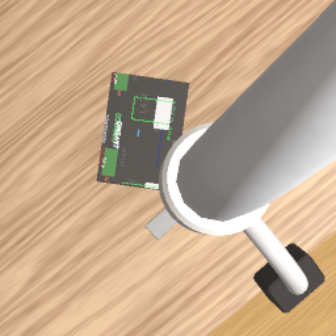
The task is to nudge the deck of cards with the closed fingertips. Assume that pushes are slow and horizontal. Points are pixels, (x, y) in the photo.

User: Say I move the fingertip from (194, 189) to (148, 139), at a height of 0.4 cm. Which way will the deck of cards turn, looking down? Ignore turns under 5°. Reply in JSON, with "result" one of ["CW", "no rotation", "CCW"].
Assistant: {"result": "CW"}
